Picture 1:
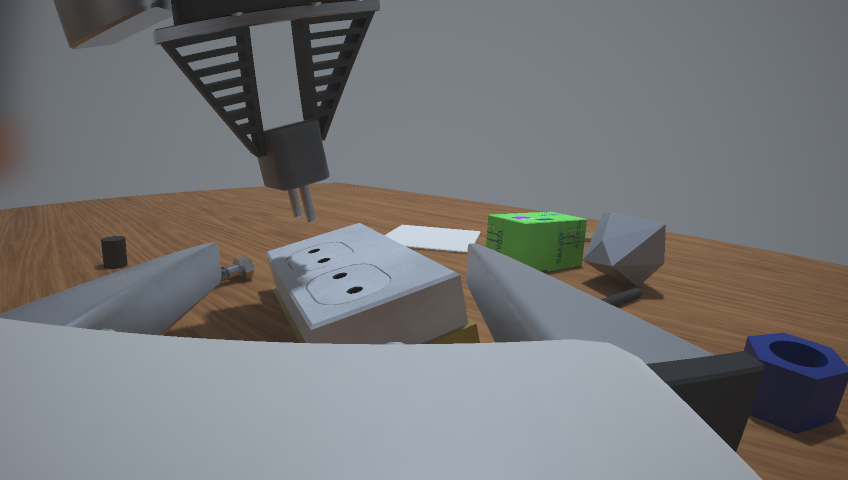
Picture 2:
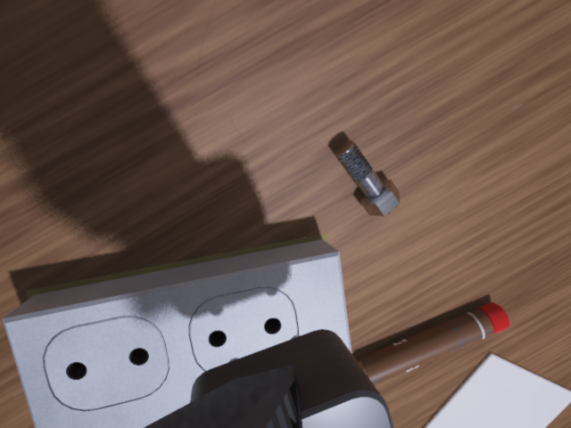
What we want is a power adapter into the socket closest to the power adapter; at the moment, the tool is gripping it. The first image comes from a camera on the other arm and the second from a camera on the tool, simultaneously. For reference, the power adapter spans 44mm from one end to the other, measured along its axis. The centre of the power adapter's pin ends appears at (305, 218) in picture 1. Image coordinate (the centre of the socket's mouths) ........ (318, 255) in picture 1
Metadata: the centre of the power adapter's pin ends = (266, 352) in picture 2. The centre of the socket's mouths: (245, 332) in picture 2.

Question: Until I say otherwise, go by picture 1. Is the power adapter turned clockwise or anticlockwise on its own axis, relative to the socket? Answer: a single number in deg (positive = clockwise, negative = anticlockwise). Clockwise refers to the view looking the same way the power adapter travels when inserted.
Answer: -7.7

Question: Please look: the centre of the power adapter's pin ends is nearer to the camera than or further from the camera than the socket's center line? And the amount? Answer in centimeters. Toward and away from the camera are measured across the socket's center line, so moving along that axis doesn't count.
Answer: 0.47 cm further

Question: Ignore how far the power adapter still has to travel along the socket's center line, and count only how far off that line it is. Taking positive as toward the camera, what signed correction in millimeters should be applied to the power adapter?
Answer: +4.7 mm
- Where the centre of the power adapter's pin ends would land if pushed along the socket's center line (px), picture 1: (314, 253)

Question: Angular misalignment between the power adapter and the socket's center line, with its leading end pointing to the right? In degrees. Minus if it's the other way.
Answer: 0.3

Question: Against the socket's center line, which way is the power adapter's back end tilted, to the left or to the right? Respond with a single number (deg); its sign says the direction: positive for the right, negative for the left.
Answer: -0.3
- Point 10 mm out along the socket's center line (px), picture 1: (313, 235)
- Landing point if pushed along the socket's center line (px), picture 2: (259, 326)
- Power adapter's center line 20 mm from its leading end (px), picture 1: (294, 177)
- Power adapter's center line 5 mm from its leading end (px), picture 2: (268, 361)
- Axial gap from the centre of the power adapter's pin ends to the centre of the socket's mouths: 1.75 cm
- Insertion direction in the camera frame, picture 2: [-0.19, -0.14, 0.97]
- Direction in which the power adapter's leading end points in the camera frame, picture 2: [-0.18, -0.14, 0.97]

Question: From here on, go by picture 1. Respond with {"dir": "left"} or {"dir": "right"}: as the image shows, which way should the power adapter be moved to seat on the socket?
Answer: {"dir": "right"}

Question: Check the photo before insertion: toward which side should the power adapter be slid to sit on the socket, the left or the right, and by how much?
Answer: The right, 1.8 mm
